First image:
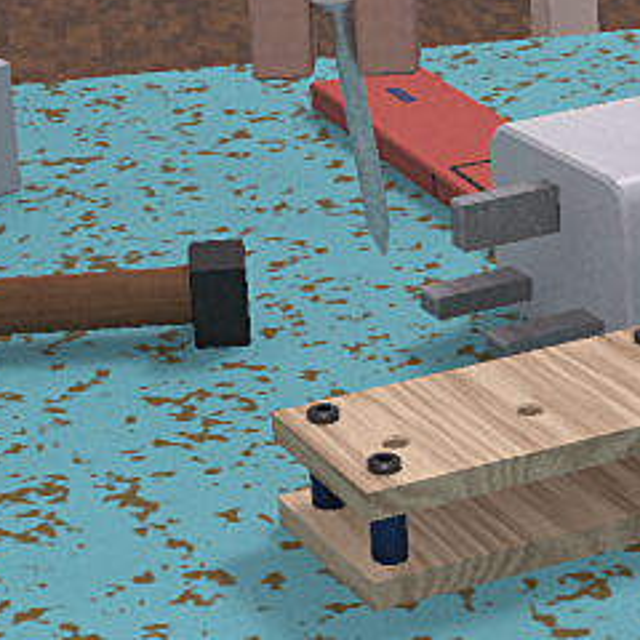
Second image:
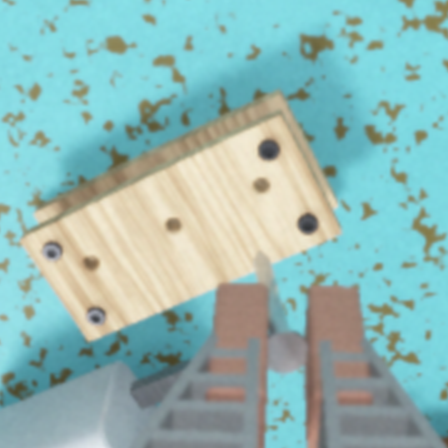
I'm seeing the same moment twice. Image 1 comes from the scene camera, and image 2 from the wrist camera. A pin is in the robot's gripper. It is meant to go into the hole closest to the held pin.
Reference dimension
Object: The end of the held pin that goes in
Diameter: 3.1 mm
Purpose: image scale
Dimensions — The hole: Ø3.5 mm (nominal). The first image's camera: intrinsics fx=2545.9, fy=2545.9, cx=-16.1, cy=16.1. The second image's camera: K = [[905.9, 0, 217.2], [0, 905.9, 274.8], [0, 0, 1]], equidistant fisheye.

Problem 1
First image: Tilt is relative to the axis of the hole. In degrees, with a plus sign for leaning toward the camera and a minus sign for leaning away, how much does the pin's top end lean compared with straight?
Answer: +5.8°

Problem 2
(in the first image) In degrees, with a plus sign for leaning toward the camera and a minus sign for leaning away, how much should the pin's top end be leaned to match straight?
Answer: -5.8°

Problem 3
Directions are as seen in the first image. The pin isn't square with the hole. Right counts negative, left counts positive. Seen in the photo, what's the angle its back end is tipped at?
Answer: 6.5°

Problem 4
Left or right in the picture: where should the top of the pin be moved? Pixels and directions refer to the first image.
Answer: Right

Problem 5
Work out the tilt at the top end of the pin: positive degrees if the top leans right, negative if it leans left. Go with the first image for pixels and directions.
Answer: -6.5°
